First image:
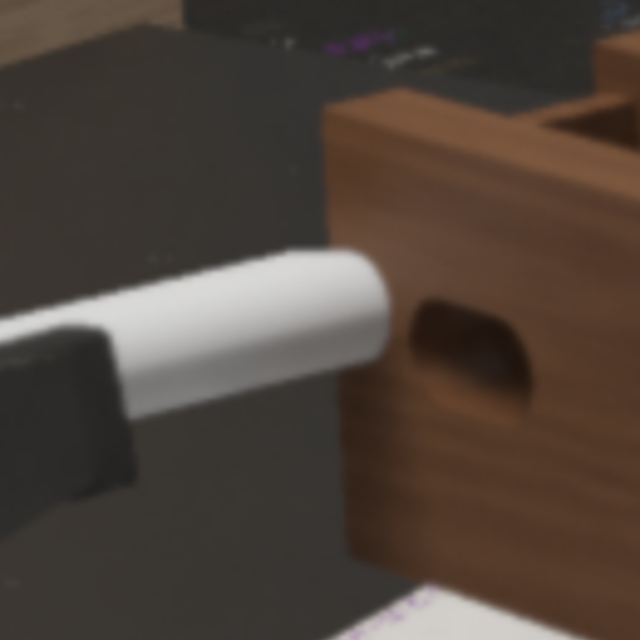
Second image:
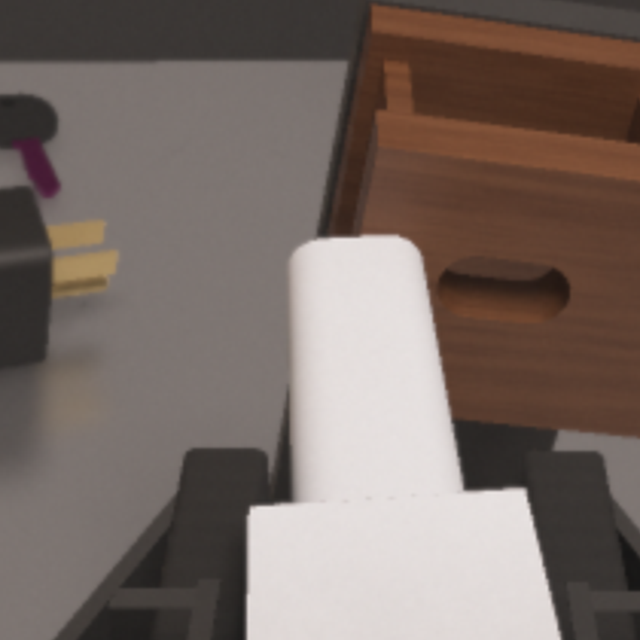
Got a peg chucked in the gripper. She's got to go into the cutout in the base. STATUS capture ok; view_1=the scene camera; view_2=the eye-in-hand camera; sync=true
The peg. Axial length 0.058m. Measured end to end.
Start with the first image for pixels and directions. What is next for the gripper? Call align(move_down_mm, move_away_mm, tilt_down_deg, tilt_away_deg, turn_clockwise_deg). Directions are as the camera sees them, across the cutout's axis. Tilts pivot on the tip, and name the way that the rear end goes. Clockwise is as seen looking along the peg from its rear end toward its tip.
align(6.5, -15.0, 1, 3, 10)
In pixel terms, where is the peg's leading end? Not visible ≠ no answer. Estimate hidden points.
(327, 306)
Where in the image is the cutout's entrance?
(470, 361)
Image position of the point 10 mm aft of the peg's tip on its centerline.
(221, 332)
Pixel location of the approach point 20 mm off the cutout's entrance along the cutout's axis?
(245, 421)
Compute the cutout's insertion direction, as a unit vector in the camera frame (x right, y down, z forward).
[0.81, -0.23, 0.54]
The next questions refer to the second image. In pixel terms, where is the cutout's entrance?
(504, 290)
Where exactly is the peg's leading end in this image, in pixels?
(355, 268)
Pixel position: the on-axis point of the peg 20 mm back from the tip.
(368, 401)
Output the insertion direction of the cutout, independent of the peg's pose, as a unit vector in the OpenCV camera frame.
[-0.04, -0.43, 0.90]
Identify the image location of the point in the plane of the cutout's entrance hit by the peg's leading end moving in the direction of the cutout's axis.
(355, 265)
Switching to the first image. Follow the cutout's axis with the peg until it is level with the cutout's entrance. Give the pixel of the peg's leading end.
(333, 305)
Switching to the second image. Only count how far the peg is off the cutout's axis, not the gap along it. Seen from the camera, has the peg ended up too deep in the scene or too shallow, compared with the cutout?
Too shallow
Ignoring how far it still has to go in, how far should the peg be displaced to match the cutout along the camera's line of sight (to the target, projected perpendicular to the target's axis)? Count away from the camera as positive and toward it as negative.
+5.3 mm
